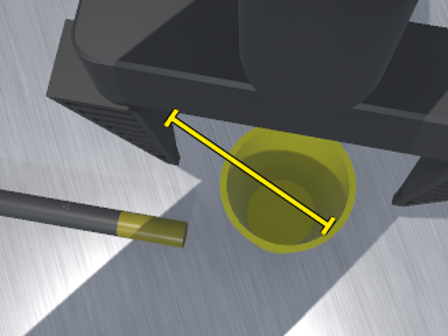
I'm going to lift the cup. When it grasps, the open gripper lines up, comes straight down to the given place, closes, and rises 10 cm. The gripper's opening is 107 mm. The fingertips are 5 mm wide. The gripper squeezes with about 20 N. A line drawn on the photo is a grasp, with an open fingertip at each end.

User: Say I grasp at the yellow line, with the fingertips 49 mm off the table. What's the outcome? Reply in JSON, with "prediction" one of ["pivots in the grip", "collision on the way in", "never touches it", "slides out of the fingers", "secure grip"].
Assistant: {"prediction": "collision on the way in"}
